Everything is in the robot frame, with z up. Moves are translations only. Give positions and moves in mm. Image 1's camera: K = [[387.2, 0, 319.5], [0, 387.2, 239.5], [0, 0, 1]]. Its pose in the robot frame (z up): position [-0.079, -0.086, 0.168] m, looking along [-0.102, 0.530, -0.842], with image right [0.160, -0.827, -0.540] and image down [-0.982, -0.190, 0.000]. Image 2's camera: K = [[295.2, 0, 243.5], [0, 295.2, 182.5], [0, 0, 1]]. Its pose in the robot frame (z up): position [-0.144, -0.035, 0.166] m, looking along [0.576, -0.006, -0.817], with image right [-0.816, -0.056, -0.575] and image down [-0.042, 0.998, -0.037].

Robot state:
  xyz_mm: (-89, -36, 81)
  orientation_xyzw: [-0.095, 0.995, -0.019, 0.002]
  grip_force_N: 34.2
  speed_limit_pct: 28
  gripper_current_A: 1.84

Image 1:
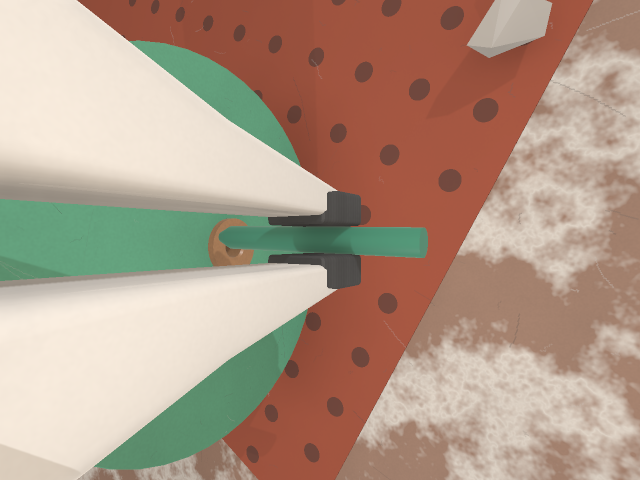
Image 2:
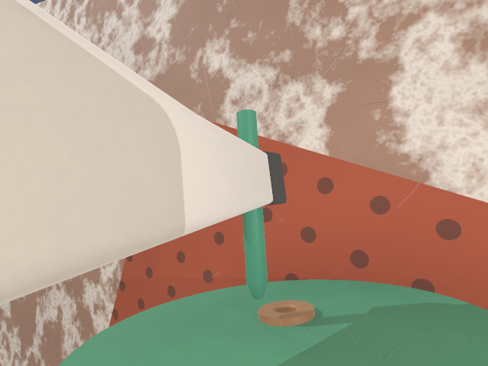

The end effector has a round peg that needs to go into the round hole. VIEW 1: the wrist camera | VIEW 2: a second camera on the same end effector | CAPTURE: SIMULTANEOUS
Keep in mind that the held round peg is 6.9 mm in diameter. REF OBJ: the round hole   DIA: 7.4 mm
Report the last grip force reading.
34.2 N
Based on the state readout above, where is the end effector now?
(-89, -36, 81)
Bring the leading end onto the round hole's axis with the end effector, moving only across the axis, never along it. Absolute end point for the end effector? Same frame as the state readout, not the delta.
(-92, -37, 70)
